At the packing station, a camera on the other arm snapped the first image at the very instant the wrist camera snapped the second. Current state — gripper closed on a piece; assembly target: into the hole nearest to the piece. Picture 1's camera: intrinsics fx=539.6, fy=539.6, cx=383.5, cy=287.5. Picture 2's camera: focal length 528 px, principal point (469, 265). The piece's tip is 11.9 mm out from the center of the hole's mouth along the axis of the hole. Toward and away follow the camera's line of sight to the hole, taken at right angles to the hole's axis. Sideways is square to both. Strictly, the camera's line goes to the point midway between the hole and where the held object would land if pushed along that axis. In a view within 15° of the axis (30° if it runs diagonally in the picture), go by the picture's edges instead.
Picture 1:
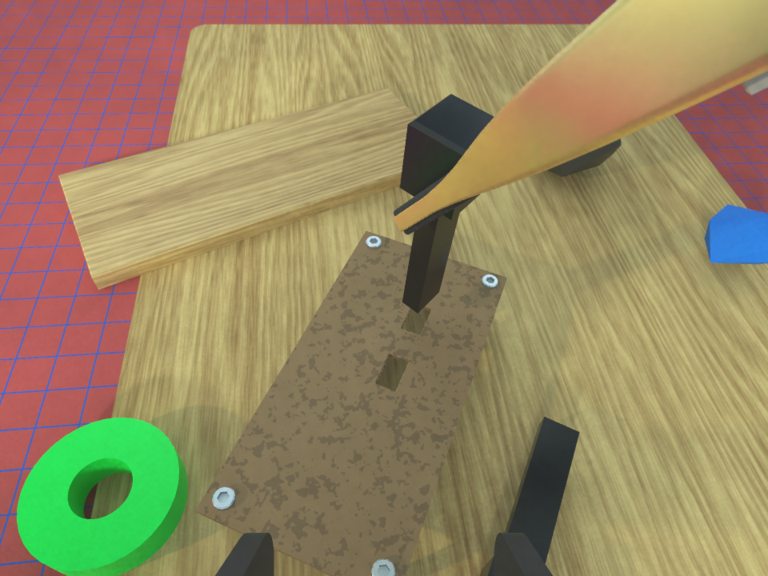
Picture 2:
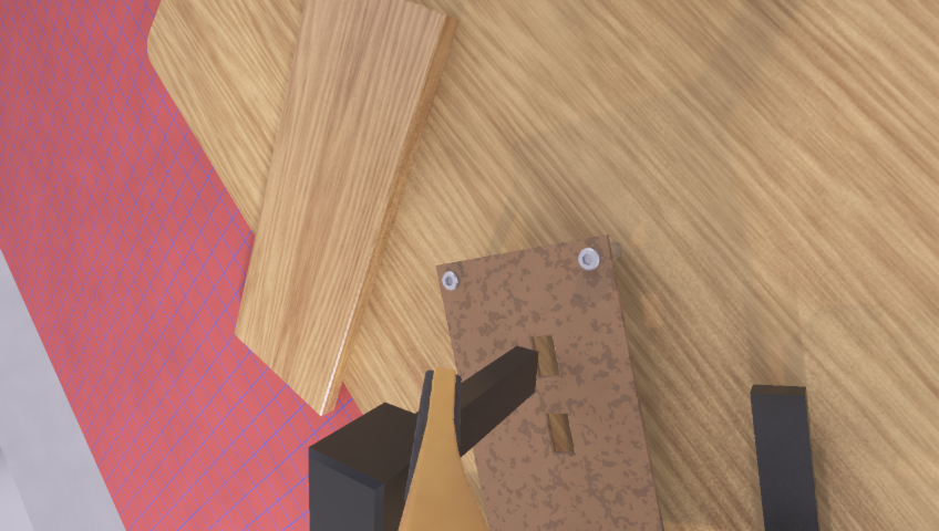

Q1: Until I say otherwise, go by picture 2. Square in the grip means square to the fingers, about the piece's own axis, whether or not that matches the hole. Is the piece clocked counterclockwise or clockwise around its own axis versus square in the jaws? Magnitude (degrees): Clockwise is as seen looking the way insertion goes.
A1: 9° counterclockwise
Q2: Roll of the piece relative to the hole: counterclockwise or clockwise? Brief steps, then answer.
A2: Across its leading end, its midline runs from (515, 365) to (536, 372)
Matched to the hole, that would run from (515, 369) to (536, 368)
So it's rolled about 18° clockwise
Final answer: clockwise
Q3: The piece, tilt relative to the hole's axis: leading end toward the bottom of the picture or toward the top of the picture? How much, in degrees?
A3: 2° up
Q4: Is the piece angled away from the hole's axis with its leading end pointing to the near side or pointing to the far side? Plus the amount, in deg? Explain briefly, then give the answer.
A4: Leading end at (525, 368)
50 mm back along its center line: (413, 455)
If it were straight, that would be at (406, 447)
The difference has a component of 1.4 px to the near side
At about 3.59 px/mm, that's 1.4 / 3.59 = 0.4 mm
Its rear end leans asin(0.4 / 50) = 0° that way
Final answer: 0°
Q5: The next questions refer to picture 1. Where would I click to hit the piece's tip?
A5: (420, 297)
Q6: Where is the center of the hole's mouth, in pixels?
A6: (416, 318)
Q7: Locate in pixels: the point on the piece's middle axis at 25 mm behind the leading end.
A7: (431, 247)
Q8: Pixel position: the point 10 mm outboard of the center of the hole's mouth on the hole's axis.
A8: (420, 300)
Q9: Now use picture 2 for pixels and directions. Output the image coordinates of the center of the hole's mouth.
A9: (544, 356)
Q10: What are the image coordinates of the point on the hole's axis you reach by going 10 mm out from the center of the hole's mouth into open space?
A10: (529, 367)
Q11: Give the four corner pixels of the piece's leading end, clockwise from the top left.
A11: (516, 345), (538, 351), (535, 392), (513, 385)
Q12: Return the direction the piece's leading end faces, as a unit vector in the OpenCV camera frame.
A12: [0.52, -0.17, 0.84]
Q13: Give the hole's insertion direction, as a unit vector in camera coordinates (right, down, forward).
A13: [0.55, -0.14, 0.82]
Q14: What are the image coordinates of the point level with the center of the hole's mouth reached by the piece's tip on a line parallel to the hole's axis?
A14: (544, 356)
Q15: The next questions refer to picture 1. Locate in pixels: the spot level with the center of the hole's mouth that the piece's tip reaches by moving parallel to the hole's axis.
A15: (417, 318)
